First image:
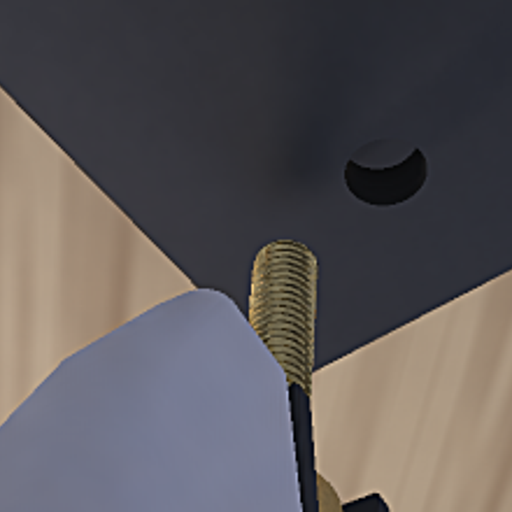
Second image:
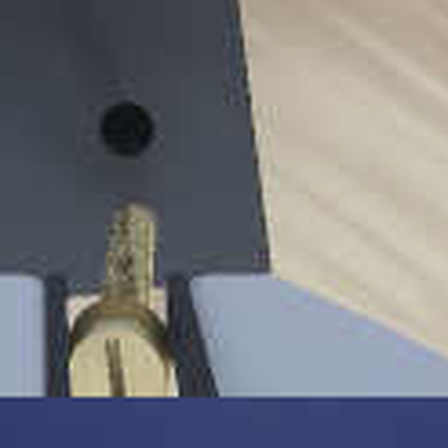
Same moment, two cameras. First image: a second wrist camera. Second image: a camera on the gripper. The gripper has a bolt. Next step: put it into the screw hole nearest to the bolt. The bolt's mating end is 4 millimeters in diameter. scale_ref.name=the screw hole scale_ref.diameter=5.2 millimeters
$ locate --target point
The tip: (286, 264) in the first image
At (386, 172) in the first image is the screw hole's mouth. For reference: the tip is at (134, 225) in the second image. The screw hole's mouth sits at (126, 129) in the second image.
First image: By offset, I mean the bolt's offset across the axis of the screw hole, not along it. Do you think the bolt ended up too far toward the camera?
No

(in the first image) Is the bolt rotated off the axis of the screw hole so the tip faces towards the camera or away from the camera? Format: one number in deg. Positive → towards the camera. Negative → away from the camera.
-5.6

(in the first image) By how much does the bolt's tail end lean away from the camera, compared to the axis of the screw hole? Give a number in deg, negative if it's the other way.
-5.6

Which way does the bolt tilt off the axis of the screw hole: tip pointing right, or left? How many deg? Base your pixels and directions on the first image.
Right, 4.4°

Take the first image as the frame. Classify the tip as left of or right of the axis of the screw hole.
Left

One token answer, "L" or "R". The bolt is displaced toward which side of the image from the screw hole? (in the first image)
L
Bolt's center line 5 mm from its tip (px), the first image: (282, 312)
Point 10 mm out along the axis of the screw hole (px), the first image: (402, 275)
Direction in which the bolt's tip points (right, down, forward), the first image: [0.06, -0.60, 0.80]
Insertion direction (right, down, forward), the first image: [-0.03, -0.67, 0.74]
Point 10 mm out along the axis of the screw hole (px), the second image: (134, 165)
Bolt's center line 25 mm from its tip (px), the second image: (116, 371)
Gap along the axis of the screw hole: 4.2 mm
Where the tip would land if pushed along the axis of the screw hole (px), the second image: (130, 208)
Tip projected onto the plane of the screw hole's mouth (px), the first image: (283, 223)
